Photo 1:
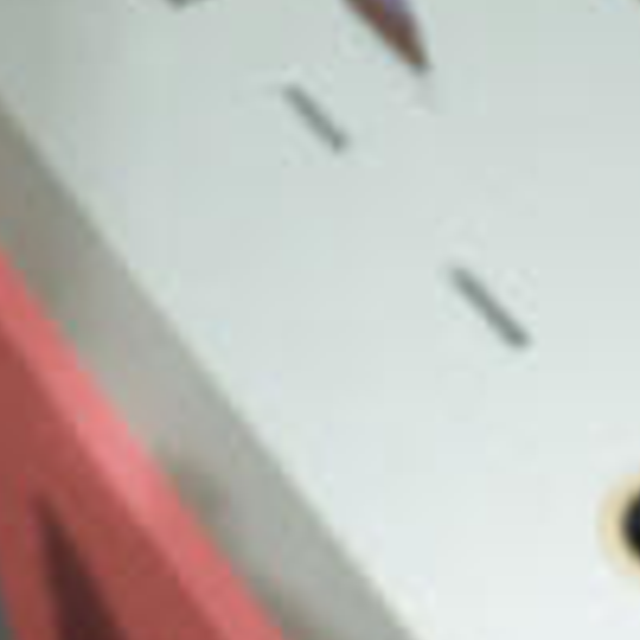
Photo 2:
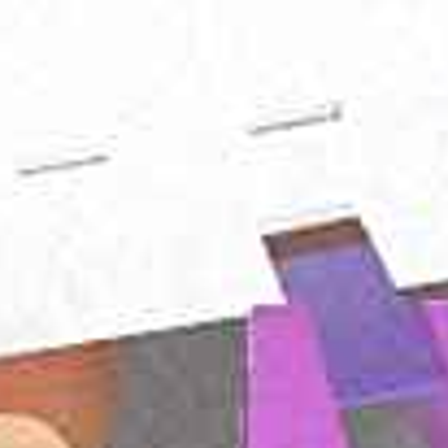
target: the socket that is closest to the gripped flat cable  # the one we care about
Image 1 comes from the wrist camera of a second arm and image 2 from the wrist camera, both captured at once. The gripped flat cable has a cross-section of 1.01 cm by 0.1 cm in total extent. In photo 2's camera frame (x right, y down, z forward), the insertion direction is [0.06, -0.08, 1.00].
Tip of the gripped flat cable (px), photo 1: [398, 72]
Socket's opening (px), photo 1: [486, 301]
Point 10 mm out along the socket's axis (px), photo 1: [483, 214]
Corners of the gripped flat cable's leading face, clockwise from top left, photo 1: [356, 40], [367, 34], [441, 105], [430, 112]
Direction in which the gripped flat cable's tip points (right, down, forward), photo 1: [0.21, 0.46, 0.87]
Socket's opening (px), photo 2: [293, 118]
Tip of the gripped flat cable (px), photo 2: [303, 213]
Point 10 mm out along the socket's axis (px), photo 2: [304, 132]
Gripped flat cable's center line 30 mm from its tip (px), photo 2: [367, 357]
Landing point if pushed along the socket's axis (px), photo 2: [275, 165]
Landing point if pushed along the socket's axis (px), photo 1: [412, 304]
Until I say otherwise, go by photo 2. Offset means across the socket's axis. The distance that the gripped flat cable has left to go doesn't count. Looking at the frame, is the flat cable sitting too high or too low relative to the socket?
Too low
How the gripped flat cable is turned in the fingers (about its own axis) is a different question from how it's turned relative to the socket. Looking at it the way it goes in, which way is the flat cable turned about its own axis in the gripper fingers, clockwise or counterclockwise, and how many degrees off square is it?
12.2° counterclockwise
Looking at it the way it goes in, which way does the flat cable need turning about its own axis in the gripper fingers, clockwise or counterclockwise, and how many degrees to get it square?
12.2° clockwise
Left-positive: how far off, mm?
2.0 mm
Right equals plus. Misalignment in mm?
-2.0 mm
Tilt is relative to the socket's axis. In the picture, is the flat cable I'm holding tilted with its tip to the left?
Yes
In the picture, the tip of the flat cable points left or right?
left
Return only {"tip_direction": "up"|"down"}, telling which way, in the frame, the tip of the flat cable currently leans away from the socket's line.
{"tip_direction": "up"}
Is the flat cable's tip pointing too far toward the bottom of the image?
No
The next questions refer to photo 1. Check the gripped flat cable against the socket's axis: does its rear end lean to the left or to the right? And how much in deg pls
Left, 9.3°
